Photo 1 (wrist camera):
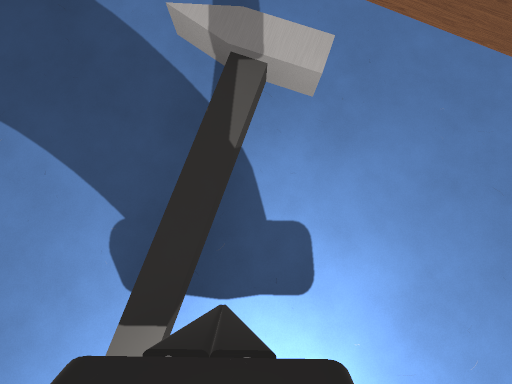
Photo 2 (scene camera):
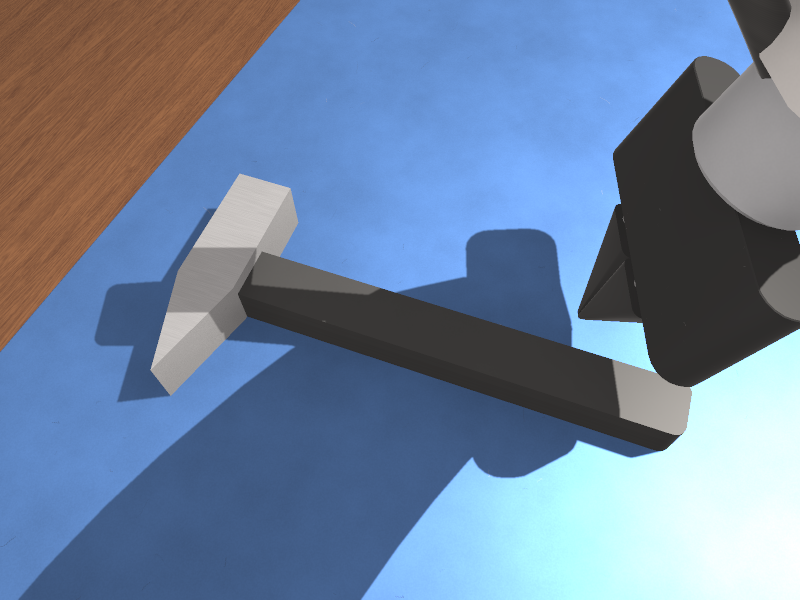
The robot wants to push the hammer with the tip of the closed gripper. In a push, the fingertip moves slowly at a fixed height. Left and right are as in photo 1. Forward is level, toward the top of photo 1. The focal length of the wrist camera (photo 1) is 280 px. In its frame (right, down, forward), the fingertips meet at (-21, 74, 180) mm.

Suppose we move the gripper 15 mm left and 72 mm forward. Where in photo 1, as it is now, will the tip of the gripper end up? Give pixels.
(203, 196)

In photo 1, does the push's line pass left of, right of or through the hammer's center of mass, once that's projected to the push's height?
Left of it

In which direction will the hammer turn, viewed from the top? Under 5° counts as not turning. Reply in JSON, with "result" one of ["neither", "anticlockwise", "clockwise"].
{"result": "clockwise"}

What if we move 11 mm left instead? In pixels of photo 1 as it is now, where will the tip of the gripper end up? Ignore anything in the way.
(205, 307)

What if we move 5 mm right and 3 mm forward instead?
(230, 302)
